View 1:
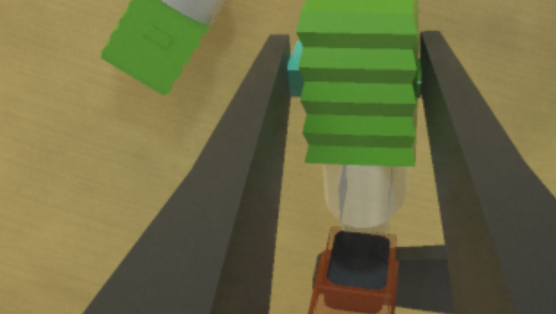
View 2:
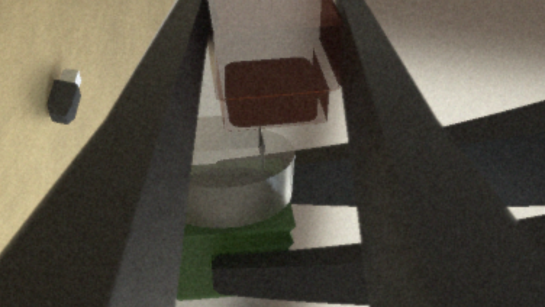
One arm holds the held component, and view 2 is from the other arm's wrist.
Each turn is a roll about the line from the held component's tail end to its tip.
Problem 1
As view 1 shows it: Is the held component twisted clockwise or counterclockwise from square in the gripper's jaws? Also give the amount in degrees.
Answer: Clockwise, 6.2°
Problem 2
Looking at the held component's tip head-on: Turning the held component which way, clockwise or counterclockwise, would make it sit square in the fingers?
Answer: Clockwise
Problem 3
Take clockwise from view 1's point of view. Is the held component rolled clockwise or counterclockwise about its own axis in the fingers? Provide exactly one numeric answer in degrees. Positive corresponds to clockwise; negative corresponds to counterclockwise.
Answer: 6.2
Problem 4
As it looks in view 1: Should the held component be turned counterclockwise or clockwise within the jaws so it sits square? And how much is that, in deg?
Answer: Counterclockwise, 6.2°
